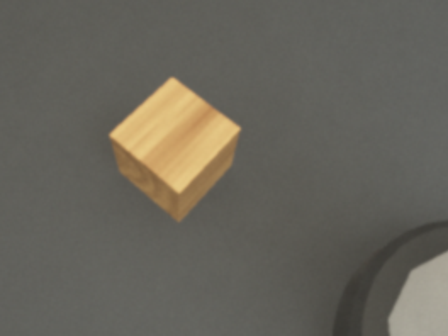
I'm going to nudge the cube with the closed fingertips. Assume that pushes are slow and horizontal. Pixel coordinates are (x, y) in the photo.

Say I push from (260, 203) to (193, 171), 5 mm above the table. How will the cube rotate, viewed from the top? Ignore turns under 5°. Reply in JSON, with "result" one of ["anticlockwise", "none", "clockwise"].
{"result": "none"}
